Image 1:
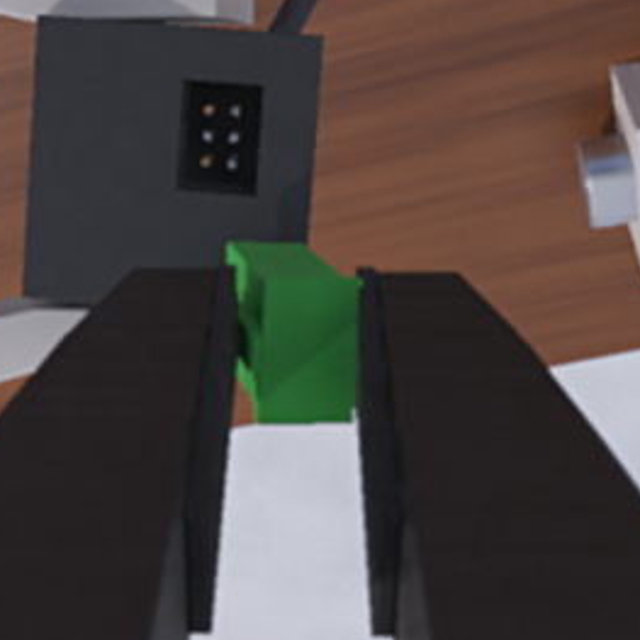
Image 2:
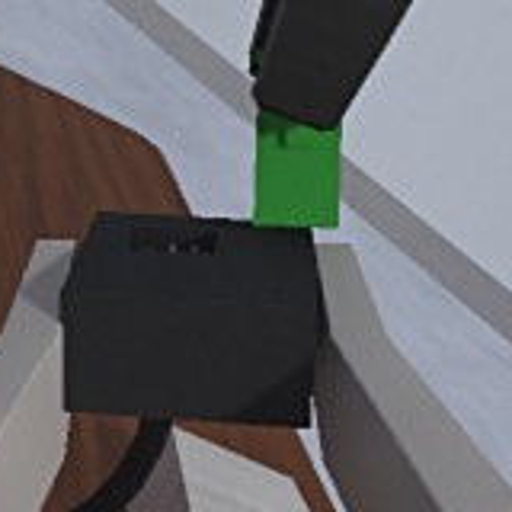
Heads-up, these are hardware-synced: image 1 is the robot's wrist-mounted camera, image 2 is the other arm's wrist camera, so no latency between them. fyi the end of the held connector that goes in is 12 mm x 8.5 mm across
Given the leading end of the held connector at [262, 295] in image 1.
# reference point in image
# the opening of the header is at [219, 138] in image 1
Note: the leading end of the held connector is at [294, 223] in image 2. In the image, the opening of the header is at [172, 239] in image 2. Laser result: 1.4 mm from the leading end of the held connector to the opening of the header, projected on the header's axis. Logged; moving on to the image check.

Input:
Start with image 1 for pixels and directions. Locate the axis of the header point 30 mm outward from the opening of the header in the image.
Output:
[198, 162]
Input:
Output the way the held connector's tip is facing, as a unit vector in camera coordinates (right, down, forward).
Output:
[-0.20, -0.08, 0.98]
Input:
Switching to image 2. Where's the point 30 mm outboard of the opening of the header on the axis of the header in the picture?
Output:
[177, 30]
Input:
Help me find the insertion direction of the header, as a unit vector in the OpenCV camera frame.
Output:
[-0.02, 0.99, 0.16]
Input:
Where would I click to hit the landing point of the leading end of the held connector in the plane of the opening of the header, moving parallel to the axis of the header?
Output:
[294, 232]
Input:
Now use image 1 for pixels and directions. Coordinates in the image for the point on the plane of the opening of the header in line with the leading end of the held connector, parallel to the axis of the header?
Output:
[262, 292]
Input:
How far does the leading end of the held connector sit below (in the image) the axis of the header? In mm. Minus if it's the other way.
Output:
18
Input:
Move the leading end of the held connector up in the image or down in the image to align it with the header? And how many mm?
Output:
up, 18 mm
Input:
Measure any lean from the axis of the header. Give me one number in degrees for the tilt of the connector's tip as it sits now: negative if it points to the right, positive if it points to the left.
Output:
+11°
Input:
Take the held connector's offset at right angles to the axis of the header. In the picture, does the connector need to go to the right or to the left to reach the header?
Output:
It needs to go to the left.
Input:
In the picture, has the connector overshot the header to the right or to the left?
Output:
It has overshot to the right.
